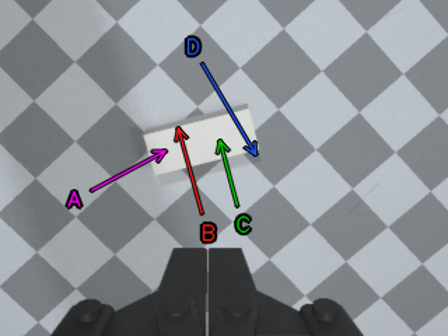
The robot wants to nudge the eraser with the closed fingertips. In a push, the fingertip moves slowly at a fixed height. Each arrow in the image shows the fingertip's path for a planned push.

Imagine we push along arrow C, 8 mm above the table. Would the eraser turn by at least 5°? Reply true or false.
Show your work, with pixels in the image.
The push goes from (237, 205) to (220, 141).
In the image, it goes mostly up.
The center of mass is at (201, 138).
The push's line passes right of the center of mass.
Pushing up, right of the center of mass, turns it counterclockwise.
Answer: true
